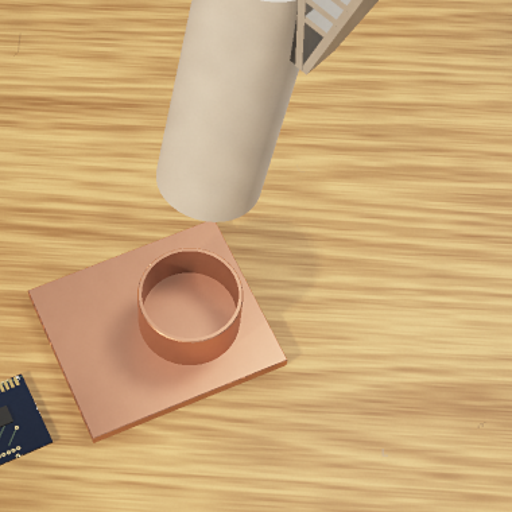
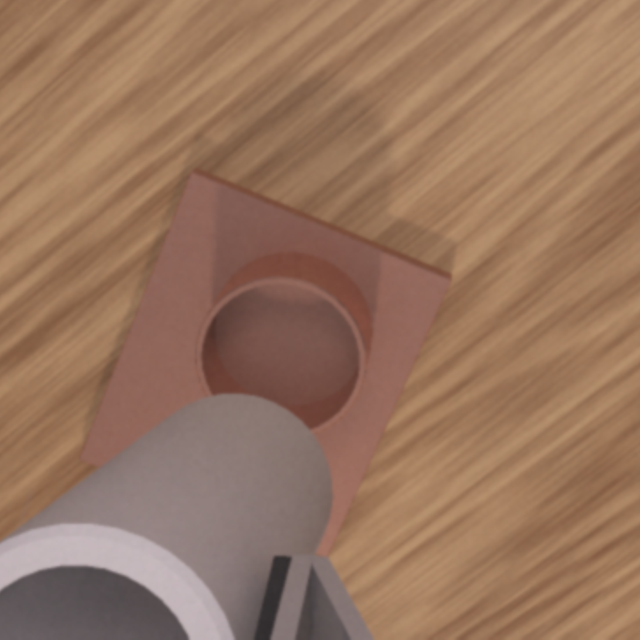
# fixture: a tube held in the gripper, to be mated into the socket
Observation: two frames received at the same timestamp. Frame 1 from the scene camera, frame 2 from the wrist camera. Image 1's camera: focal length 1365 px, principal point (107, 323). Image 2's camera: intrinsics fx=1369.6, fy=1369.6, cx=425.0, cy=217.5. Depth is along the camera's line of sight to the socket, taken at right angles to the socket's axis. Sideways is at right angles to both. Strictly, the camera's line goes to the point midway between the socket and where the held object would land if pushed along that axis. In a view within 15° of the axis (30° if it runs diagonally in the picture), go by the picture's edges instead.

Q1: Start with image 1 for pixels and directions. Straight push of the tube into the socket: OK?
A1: Not yet. Swing the tube's rear end 7.4 degrees to the left and 10.0 degrees toward the viewer, pivoting on its tip. Move the tube 4 mm to the left and 2 mm toward the viewer. Then slide it straight in.
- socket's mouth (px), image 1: (190, 293)
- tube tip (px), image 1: (208, 180)
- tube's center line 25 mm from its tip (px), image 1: (222, 126)
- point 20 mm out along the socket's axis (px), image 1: (191, 268)
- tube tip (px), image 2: (233, 493)
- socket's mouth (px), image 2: (280, 360)
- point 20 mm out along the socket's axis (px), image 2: (268, 392)
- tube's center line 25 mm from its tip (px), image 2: (204, 529)
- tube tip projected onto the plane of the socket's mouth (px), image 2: (289, 342)
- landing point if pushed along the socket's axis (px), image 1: (202, 290)
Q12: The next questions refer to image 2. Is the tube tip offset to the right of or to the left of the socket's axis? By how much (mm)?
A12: 0 mm
